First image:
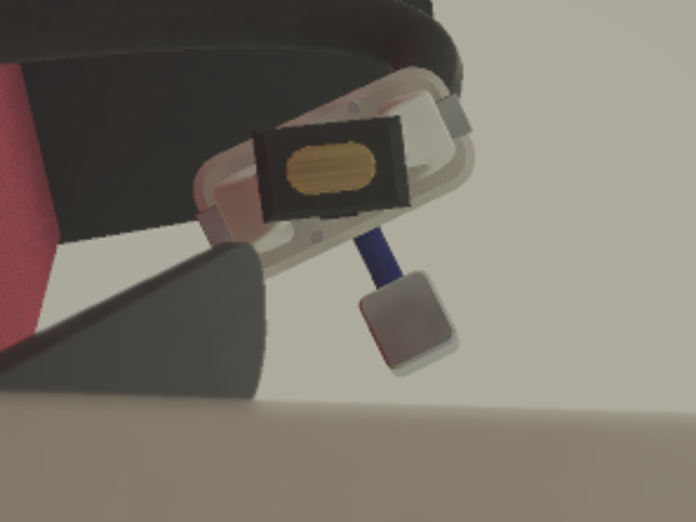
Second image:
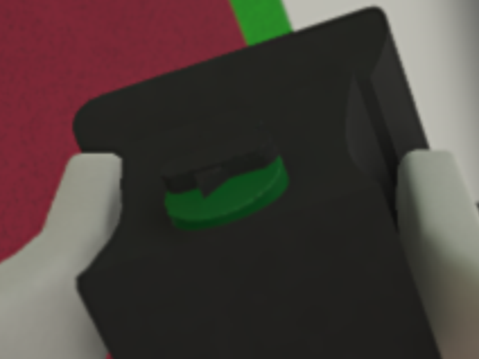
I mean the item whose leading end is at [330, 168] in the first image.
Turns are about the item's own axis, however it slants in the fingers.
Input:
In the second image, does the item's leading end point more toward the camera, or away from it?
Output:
Away
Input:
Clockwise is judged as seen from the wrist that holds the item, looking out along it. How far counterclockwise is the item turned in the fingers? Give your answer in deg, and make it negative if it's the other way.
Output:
19
